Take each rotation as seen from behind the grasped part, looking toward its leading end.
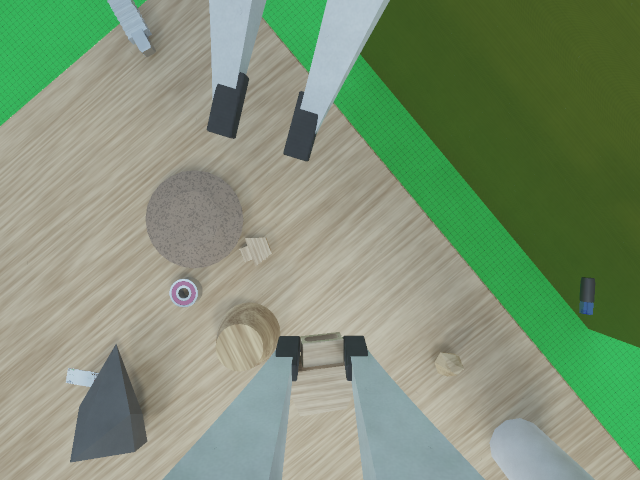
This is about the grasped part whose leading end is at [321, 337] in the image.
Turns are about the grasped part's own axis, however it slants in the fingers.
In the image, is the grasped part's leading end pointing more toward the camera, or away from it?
toward
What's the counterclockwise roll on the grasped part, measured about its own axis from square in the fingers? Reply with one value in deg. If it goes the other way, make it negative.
-12
